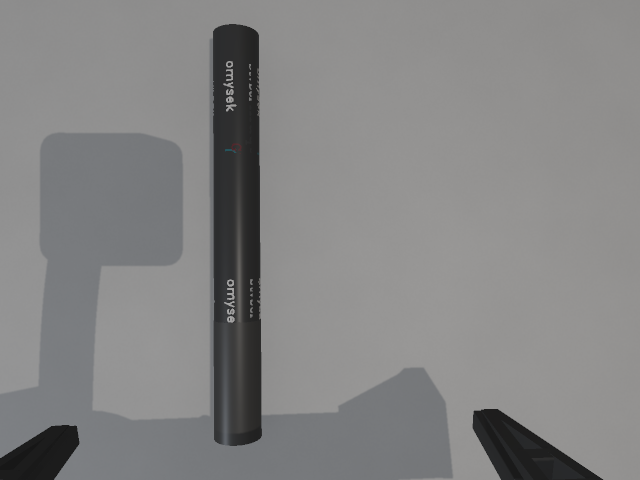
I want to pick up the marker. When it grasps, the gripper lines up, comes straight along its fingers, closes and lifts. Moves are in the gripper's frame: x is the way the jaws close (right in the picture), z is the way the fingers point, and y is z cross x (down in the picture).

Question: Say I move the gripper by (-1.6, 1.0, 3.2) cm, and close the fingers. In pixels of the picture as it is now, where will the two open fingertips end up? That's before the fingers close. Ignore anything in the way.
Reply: (77, 403) and (393, 392)

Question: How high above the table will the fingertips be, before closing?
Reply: 0.9 cm

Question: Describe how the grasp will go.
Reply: It's held firmly, and lifts cleanly.
